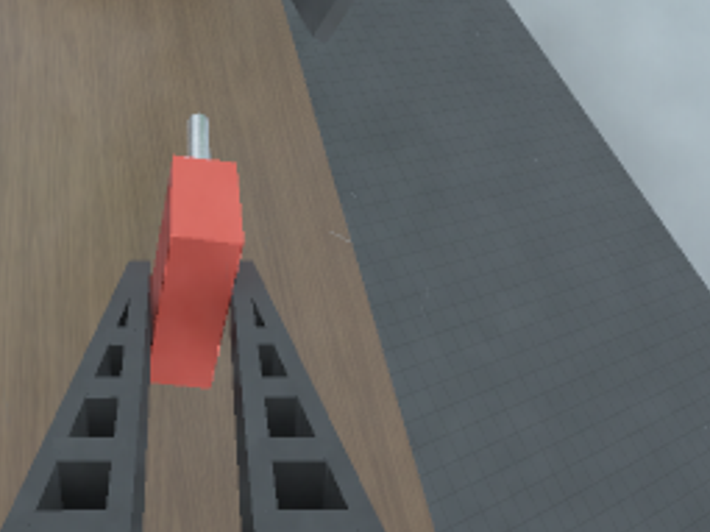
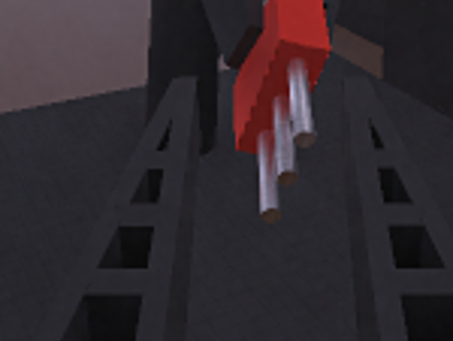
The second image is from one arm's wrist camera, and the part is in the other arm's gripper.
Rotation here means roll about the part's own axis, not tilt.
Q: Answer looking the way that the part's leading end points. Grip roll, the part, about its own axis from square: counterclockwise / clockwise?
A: Clockwise

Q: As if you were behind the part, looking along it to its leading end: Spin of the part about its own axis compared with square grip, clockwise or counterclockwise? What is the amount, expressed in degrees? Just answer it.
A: 9 deg clockwise
